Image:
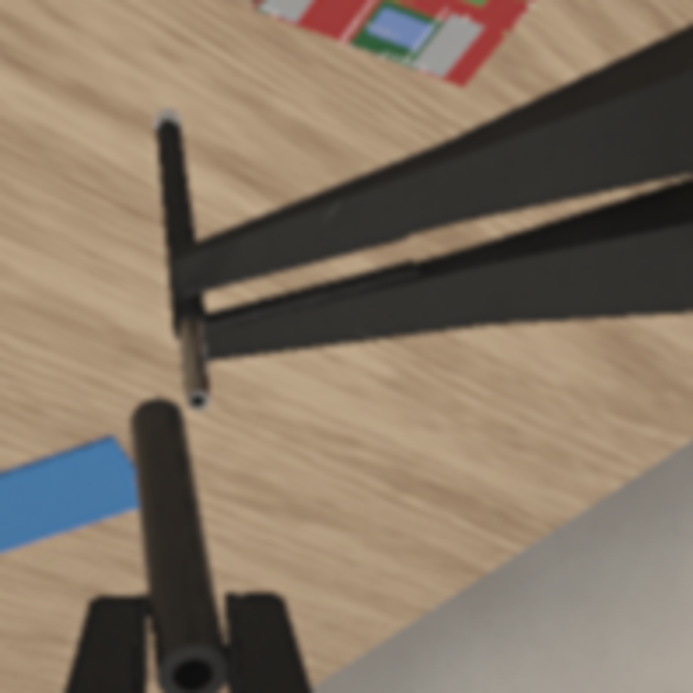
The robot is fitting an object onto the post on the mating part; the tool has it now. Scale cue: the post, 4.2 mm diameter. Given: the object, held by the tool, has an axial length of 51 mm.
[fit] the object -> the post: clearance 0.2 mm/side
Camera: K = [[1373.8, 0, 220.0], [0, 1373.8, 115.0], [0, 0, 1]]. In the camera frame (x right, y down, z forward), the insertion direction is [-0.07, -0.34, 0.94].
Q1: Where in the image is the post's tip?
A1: [198, 401]
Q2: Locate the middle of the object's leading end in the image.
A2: [157, 421]
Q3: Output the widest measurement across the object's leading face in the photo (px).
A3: 56
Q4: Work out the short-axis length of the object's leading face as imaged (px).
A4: 48
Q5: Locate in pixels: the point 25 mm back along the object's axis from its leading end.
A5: [172, 529]
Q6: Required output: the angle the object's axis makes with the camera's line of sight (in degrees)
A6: 32.6
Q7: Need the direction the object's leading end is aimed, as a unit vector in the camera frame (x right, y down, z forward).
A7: [-0.12, -0.34, 0.93]
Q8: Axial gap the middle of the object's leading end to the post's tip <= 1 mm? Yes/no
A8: Yes
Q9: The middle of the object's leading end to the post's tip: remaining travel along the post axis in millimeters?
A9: 0 mm
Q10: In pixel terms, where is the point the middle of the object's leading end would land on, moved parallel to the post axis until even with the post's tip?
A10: [157, 419]
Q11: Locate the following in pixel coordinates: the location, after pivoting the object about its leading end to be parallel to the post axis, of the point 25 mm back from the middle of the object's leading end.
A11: [163, 530]
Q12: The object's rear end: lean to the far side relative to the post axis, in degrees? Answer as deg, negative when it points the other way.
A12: -0.1
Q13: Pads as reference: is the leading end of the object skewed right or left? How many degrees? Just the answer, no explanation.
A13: 5.2 deg left
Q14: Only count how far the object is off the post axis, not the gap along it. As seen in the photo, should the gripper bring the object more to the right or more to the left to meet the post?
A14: It should bring it more to the right.
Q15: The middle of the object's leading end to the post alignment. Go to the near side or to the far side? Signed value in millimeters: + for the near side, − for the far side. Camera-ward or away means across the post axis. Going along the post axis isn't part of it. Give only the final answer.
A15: +2
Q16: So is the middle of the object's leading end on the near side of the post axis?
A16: No
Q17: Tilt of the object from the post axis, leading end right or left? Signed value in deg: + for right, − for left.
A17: -2.6
